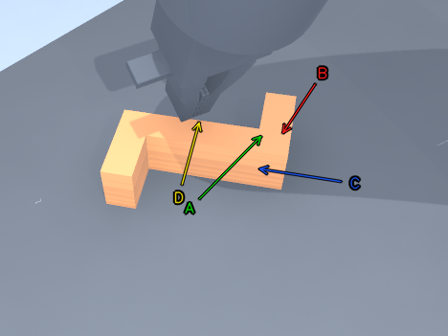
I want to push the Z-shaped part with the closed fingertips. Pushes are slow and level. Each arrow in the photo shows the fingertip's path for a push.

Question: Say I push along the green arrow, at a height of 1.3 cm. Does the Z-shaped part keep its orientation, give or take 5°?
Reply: No.
